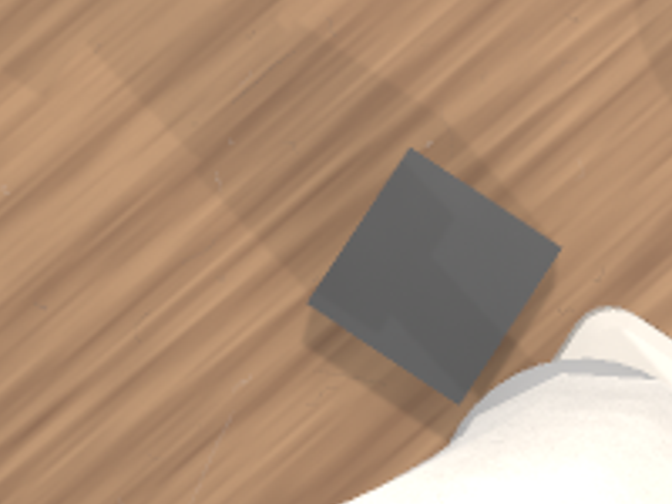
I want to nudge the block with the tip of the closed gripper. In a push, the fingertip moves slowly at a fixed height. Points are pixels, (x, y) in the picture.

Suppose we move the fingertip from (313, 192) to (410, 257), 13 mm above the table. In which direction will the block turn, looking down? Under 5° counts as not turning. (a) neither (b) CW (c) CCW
a
